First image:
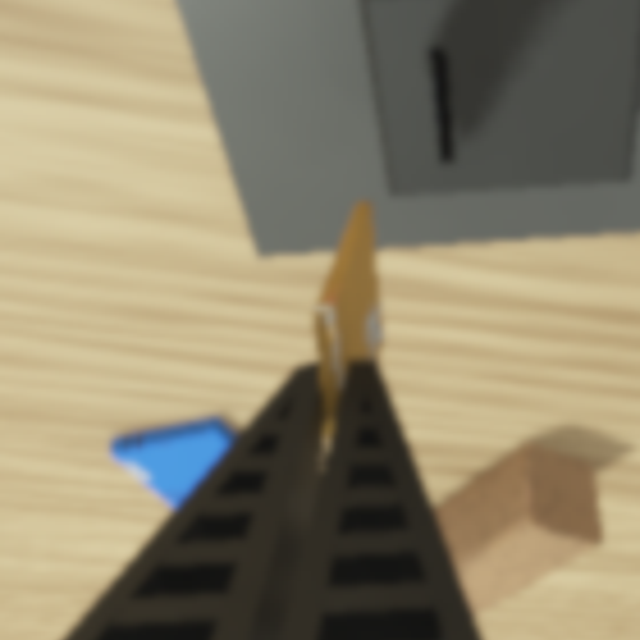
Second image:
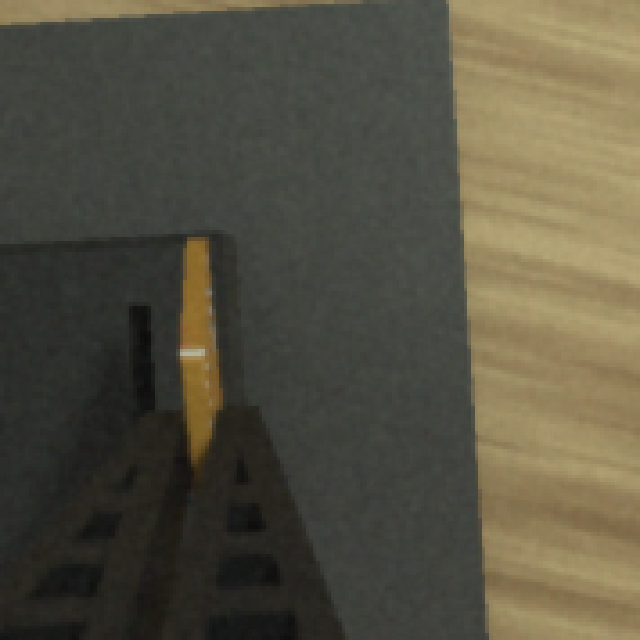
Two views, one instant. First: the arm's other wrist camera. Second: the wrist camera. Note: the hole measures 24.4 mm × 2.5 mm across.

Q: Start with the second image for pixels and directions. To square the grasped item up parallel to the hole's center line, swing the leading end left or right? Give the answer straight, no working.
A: Right
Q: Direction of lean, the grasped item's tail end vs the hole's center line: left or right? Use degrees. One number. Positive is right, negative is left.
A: 7
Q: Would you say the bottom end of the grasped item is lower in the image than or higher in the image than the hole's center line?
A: Higher
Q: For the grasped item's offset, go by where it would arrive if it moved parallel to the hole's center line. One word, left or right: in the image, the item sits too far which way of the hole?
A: right
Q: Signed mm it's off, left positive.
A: -12 mm
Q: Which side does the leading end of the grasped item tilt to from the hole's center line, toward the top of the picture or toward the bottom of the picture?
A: Up
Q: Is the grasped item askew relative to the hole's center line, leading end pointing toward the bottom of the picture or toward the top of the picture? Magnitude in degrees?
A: Up, 21°
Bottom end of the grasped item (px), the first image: [371, 272]
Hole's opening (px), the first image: [443, 109]
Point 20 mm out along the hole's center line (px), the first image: [446, 199]
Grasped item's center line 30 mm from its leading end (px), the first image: [333, 388]
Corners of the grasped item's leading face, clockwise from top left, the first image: [357, 200], [371, 200], [384, 339], [371, 339]
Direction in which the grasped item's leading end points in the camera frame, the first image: [0.09, -0.49, 0.87]
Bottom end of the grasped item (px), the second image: [206, 342]
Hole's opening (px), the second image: [144, 401]
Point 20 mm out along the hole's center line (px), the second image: [113, 413]
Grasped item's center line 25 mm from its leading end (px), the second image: [204, 446]
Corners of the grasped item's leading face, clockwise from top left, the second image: [186, 239], [206, 237], [225, 439], [206, 440]
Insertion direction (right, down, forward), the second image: [0.02, 0.01, 1.00]
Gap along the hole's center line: 27 mm
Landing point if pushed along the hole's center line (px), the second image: [234, 336]
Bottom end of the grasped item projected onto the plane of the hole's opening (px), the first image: [374, 148]
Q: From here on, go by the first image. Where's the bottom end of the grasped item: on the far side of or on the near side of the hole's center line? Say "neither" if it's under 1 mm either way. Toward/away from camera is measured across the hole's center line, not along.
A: Far side
